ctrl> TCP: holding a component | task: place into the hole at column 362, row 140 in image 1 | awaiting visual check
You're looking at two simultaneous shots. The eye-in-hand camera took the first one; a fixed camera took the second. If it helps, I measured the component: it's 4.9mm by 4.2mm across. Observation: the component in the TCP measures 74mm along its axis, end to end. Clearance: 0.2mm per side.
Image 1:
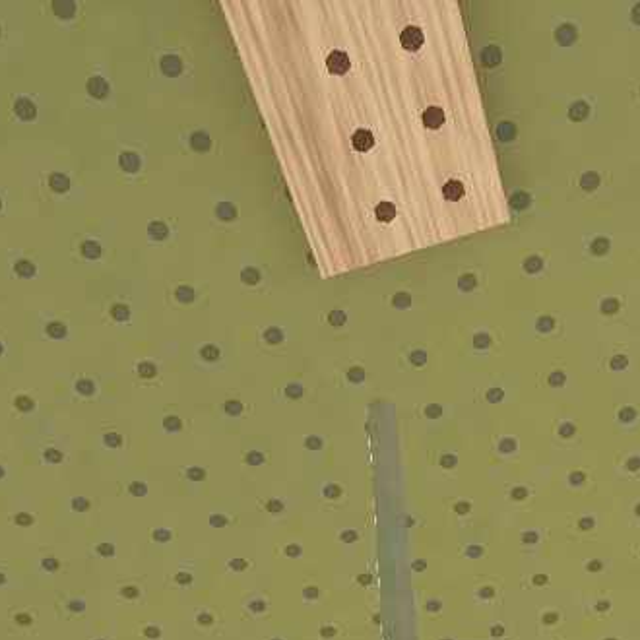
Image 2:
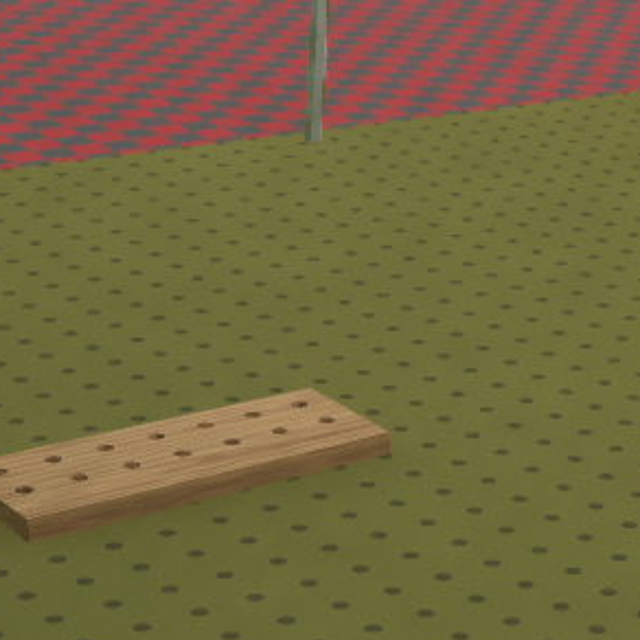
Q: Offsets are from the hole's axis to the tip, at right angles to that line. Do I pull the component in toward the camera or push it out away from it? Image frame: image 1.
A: Pull it in toward the camera, 11.0 mm.
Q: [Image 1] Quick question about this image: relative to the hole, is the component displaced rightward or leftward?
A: It's displaced leftward.
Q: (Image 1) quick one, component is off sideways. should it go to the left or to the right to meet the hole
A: to the right
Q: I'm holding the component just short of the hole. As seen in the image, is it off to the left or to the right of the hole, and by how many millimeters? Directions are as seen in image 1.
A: To the left, 2.4 mm
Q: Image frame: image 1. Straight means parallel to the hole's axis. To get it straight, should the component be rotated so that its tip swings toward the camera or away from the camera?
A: Away from the camera
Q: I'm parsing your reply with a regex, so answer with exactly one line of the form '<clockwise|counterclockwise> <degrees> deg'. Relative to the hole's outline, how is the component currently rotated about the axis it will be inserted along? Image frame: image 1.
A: clockwise 16 deg
